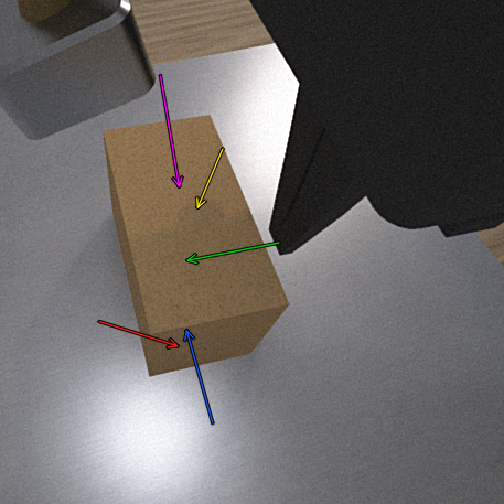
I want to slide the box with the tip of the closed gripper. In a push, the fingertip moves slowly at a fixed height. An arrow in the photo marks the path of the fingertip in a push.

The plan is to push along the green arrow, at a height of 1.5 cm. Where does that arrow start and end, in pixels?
From (279, 242) to (187, 260)

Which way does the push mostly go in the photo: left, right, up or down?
left

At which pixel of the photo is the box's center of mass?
(179, 246)

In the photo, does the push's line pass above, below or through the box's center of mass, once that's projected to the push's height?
Through it

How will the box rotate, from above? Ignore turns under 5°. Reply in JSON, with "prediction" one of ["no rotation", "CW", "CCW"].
{"prediction": "no rotation"}
